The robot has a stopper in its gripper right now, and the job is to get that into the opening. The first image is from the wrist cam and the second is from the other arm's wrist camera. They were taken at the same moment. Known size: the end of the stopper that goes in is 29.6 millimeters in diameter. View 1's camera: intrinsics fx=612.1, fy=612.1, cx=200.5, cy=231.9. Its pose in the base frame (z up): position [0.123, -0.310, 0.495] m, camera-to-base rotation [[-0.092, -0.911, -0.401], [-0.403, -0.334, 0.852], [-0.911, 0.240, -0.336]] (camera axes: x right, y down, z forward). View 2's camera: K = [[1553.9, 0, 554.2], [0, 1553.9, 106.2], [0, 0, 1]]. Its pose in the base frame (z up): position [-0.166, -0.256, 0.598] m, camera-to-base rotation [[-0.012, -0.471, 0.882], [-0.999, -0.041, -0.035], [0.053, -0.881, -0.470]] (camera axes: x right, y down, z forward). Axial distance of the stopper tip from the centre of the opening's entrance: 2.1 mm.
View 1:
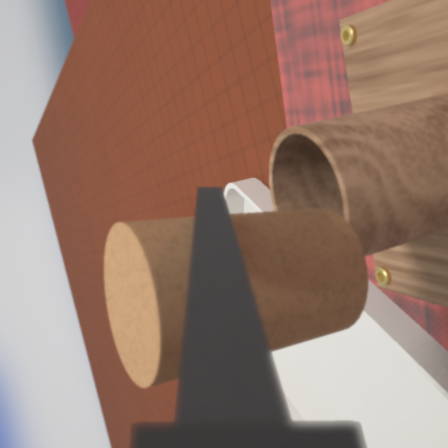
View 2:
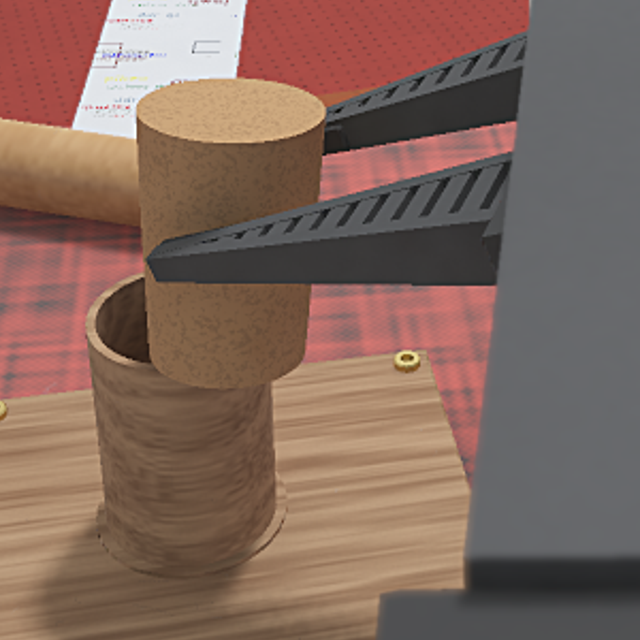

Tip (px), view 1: (326, 269)
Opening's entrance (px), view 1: (304, 198)
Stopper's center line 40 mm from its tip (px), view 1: (157, 299)
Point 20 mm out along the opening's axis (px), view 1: (226, 218)
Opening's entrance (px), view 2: (178, 315)
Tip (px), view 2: (228, 349)
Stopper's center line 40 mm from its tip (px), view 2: (231, 141)
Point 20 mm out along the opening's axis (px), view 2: (171, 224)
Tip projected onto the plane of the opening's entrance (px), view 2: (228, 359)
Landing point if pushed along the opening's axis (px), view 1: (334, 266)
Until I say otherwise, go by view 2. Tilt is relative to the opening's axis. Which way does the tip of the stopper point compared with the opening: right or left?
Left
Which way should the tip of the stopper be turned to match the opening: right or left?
Right
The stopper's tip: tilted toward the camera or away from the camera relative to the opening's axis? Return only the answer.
Toward
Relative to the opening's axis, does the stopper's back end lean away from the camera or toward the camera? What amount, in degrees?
Away, 8 degrees
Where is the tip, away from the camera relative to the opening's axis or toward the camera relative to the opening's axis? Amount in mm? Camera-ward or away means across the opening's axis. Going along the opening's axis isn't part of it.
Toward, 14.9 mm
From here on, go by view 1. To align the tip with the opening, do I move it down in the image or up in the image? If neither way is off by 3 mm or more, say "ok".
Up
